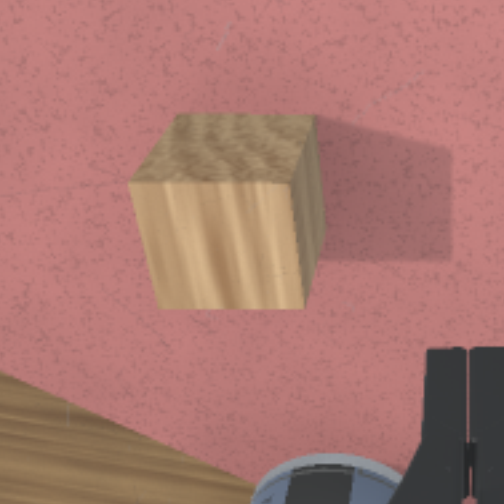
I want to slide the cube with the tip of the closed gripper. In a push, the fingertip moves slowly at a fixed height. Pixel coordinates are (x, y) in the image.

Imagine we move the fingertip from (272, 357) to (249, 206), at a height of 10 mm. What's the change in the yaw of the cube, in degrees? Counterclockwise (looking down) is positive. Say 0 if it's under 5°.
0
